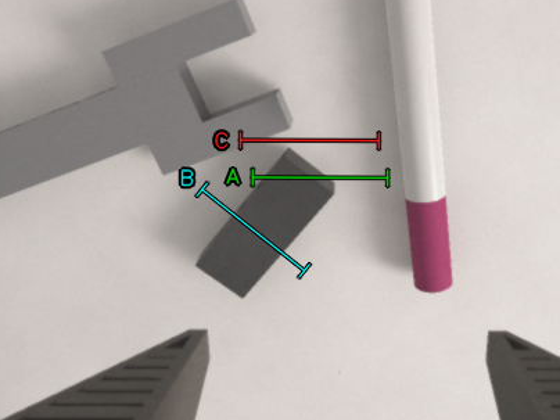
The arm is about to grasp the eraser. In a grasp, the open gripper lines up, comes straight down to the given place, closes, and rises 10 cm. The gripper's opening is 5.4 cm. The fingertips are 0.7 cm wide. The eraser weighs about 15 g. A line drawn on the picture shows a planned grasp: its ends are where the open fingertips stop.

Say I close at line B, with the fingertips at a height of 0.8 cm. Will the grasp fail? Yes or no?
No
